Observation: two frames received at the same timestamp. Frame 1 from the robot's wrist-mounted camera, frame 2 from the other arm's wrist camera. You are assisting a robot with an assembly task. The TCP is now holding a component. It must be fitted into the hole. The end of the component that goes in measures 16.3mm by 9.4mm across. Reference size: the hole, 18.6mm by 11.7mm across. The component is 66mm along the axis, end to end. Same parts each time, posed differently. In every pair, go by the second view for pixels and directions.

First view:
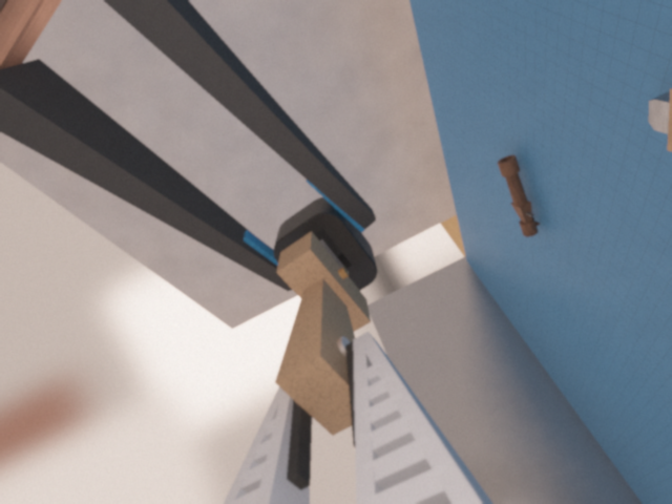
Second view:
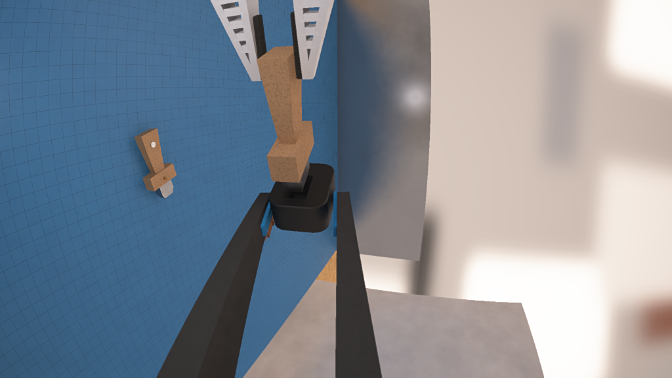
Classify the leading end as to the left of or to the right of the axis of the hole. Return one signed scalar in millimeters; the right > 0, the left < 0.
0

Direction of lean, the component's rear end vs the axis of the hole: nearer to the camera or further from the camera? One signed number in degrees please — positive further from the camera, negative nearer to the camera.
0.0

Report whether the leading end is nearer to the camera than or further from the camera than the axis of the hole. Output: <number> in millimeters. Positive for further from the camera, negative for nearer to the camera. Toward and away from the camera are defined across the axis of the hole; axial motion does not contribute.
0

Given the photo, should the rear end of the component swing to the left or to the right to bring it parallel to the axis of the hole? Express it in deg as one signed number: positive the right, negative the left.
0.0

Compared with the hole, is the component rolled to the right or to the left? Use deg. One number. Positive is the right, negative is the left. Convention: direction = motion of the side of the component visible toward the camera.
0.0
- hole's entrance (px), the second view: [298, 186]
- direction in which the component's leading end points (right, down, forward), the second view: [0.04, 0.77, 0.64]
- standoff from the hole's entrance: 1 mm

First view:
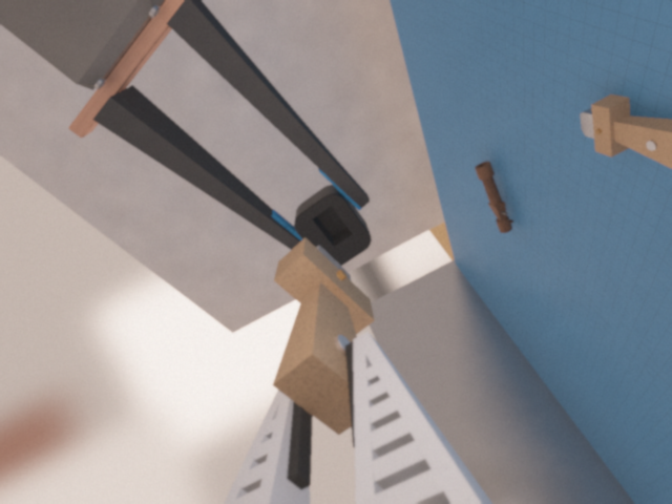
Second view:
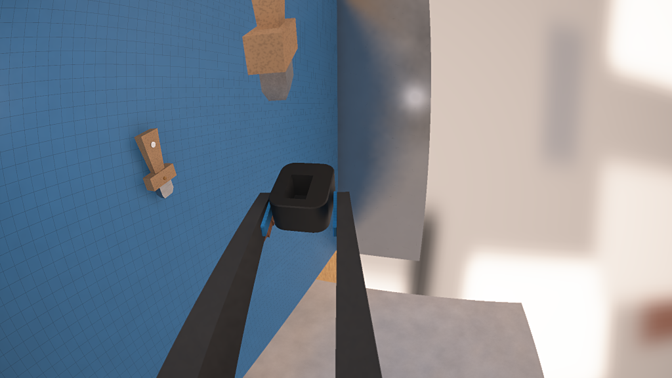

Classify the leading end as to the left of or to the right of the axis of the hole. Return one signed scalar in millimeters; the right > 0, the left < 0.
-2

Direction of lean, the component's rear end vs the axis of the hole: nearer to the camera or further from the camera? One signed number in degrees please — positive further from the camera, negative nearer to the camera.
-1.1

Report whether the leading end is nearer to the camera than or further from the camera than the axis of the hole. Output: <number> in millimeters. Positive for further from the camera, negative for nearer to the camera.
-7

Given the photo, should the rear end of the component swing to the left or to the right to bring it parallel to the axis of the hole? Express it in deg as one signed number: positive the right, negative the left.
-0.4

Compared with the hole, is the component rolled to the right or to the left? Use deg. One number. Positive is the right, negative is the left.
7.4
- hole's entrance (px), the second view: [298, 186]
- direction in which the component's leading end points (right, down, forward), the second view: [0.03, 0.76, 0.65]
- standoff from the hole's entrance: 52 mm

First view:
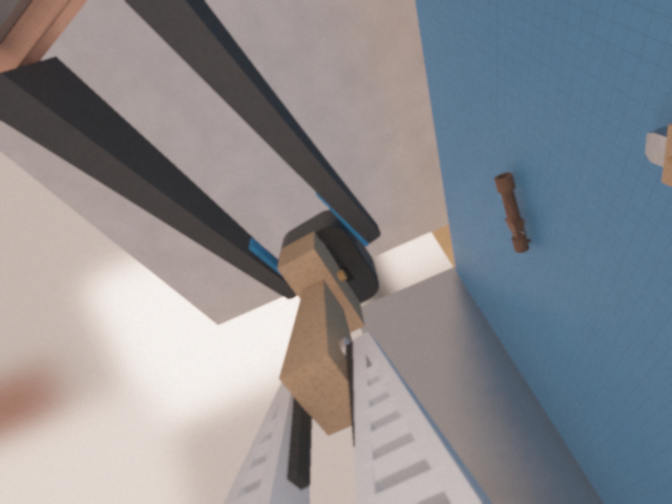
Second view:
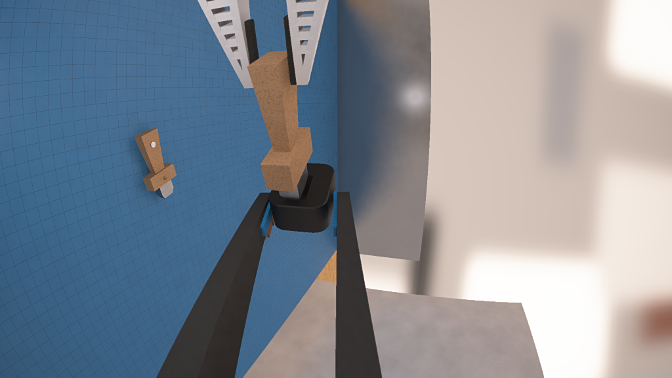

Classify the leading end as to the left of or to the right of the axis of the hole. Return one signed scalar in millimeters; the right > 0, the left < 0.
-2

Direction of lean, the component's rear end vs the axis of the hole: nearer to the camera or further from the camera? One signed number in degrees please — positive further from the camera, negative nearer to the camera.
0.8

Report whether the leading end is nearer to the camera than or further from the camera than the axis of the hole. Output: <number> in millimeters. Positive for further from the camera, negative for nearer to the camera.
-5

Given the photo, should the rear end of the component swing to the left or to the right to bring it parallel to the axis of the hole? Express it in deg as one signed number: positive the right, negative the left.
1.3

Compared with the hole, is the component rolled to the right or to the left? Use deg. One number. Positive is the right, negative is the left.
-2.4
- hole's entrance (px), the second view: [298, 186]
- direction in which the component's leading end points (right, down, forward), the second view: [0.06, 0.77, 0.63]
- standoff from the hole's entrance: 0 mm

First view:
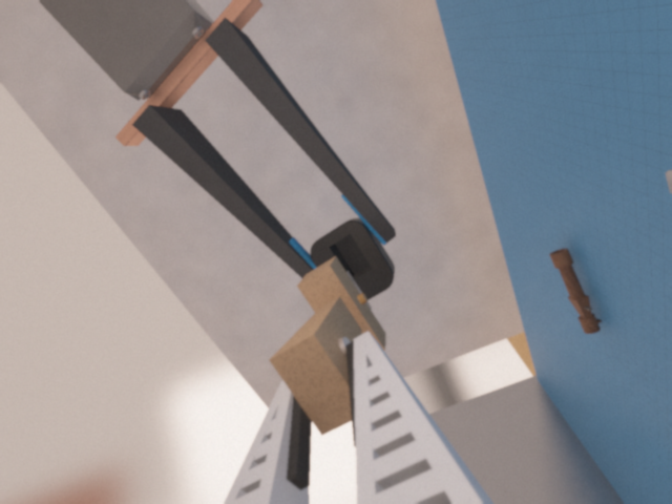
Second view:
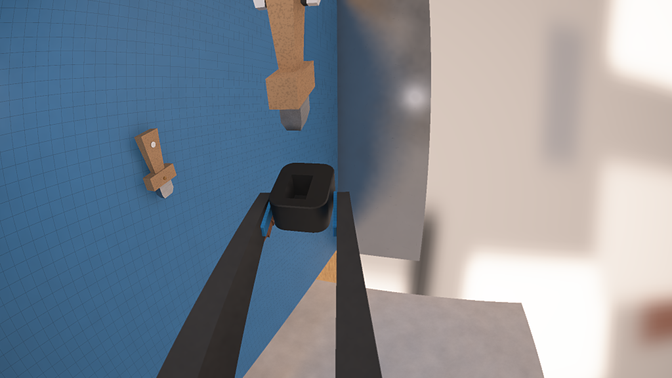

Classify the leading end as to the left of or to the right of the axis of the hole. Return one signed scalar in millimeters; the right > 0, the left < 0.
3

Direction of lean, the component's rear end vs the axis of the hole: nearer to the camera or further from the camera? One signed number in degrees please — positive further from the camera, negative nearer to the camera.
3.5

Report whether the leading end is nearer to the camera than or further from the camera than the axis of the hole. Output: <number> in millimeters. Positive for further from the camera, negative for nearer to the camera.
8

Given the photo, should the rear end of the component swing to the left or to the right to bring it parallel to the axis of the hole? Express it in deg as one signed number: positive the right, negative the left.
-1.3

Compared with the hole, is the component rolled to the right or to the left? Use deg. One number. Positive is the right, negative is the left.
-0.1
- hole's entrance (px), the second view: [298, 186]
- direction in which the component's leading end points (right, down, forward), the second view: [0.03, 0.81, 0.59]
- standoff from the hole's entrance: 30 mm

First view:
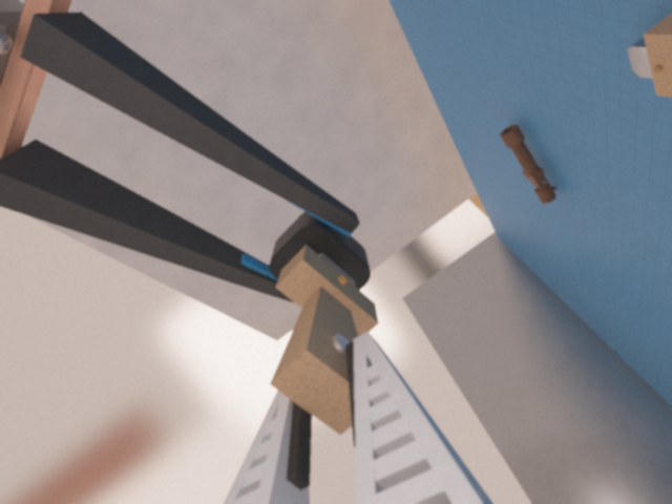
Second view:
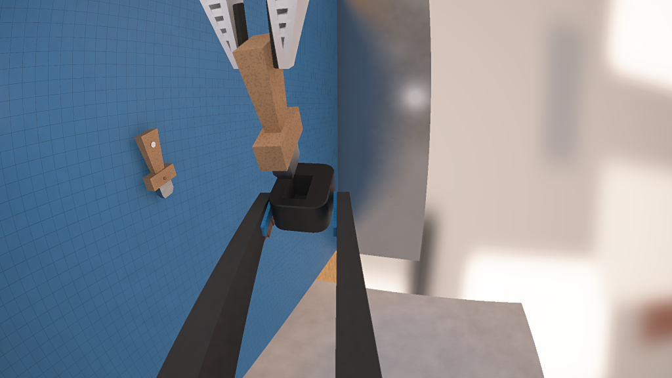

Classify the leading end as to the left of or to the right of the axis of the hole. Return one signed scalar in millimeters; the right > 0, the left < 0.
-3

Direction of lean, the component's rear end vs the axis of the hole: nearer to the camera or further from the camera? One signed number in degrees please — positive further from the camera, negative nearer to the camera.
-3.8

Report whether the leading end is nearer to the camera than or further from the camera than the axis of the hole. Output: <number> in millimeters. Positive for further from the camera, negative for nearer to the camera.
4

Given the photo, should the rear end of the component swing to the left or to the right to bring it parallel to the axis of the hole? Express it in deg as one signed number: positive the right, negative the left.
4.3

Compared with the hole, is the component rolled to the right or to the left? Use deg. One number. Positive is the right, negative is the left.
0.4
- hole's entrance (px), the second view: [298, 186]
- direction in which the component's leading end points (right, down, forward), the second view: [0.10, 0.71, 0.69]
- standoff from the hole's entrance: 7 mm
